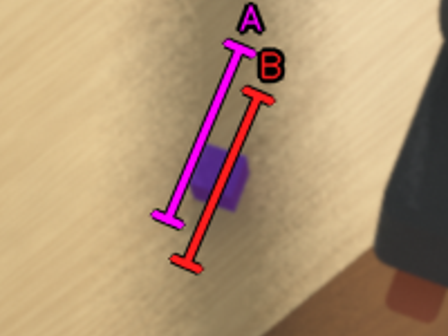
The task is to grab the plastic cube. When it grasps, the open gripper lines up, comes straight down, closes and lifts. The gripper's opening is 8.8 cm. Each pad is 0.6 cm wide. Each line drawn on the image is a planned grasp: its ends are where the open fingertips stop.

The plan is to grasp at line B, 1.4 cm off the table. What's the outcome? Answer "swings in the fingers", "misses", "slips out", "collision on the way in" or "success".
success
